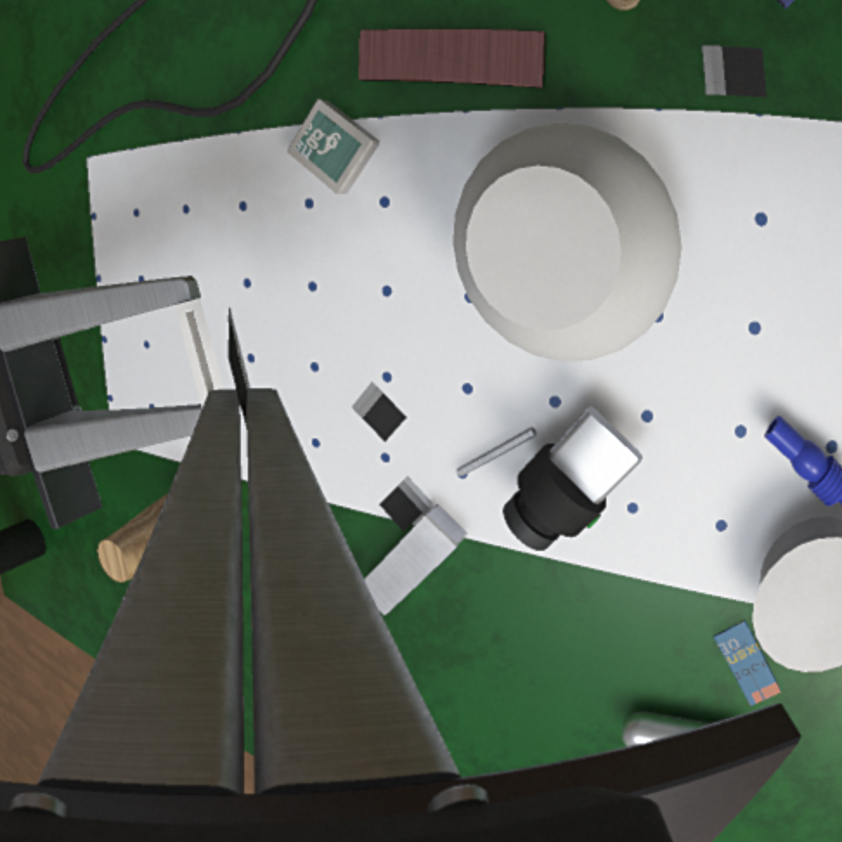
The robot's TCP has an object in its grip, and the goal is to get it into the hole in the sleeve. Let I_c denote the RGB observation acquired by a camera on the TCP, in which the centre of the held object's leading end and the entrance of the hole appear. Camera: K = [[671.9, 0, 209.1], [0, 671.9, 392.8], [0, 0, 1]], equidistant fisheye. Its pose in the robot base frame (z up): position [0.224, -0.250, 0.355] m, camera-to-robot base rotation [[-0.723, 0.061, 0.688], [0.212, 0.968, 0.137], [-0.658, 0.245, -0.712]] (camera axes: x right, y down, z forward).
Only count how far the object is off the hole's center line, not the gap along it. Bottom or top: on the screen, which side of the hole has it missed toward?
top
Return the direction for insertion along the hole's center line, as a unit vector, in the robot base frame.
[0.70, 0.00, -0.71]
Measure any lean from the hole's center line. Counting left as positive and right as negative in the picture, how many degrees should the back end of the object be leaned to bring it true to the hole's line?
-4°
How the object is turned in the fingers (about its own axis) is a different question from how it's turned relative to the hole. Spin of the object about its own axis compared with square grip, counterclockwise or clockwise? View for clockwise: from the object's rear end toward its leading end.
counterclockwise
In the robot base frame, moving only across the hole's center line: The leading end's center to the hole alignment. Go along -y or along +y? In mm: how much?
0 mm
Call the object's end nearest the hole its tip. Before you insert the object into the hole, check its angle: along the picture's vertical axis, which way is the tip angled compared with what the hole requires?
Up
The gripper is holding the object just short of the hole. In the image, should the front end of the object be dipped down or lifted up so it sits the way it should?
down
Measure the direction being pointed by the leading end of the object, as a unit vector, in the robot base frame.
[0.57, -0.30, -0.77]
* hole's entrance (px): (202, 357)
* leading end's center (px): (240, 351)
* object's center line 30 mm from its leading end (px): (242, 407)
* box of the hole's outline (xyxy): [186, 310, 217, 403]
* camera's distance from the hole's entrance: 17.9 cm
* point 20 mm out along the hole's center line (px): (204, 363)
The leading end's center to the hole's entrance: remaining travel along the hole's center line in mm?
Hard to tell when looking along the axis: about 8 to 27 mm. A look from the side would help.
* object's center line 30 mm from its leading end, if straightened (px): (252, 361)
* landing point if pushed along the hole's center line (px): (237, 348)
